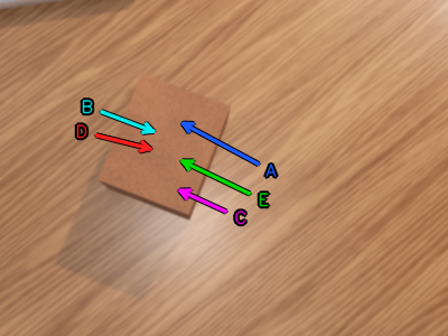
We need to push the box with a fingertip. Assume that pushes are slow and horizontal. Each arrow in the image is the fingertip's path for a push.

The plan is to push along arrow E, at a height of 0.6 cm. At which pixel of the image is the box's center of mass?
(166, 149)

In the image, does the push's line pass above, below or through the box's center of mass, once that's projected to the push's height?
Through it

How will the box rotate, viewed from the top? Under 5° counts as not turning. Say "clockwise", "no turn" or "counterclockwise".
no turn
